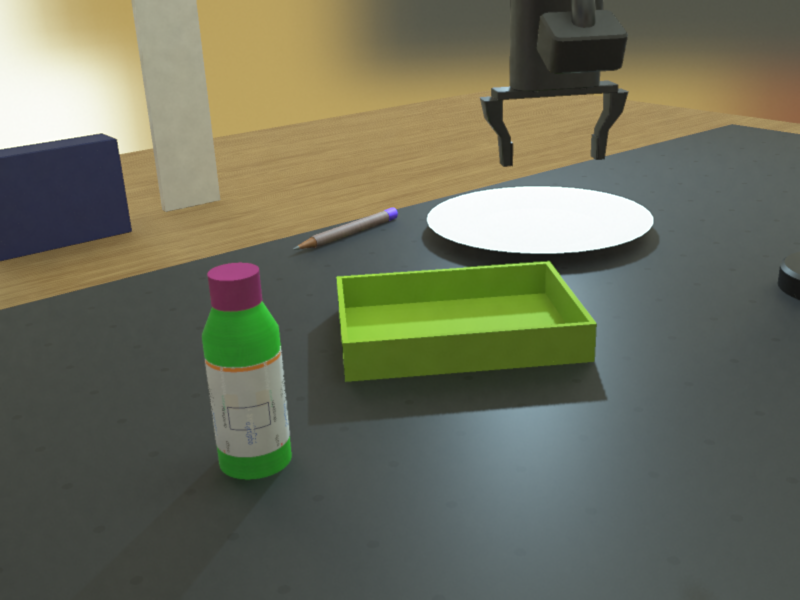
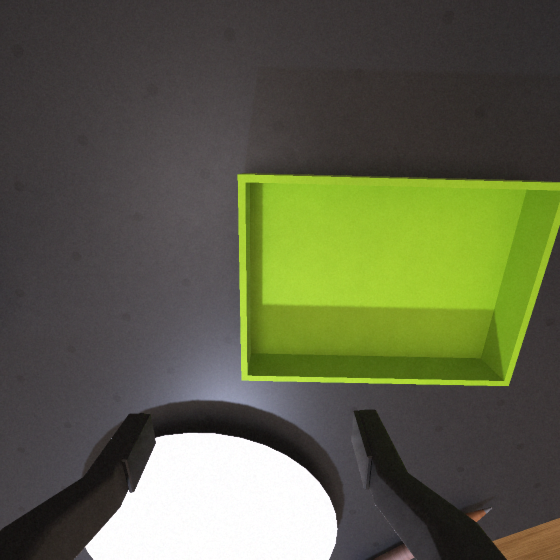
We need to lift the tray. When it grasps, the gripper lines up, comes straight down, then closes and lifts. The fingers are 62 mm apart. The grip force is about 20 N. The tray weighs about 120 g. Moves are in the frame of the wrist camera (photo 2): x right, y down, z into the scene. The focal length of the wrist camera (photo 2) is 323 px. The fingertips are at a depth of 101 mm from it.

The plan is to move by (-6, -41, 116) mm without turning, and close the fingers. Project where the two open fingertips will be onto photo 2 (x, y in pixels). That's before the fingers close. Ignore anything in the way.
(212, 288) and (304, 286)

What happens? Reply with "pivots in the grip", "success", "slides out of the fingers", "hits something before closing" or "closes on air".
success
